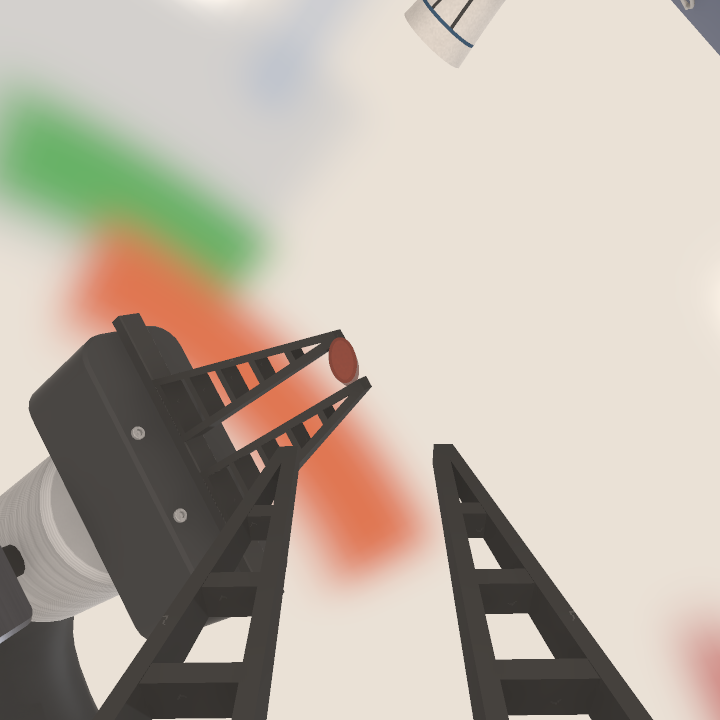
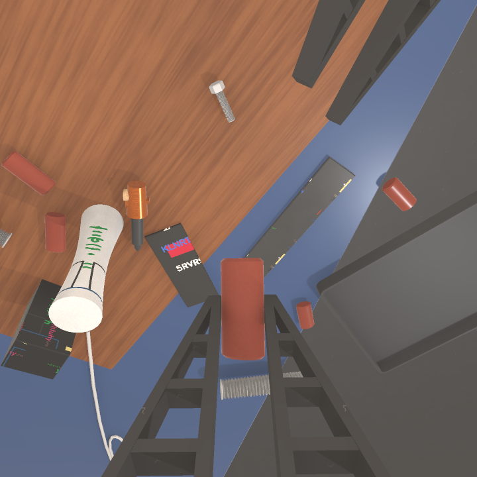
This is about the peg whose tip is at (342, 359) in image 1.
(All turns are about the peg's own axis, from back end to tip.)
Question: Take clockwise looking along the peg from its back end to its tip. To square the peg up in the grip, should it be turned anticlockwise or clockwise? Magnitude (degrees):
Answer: Clockwise, 18.5°
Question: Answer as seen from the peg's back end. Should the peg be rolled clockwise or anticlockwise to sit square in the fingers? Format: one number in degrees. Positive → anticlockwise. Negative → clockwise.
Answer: -18.5
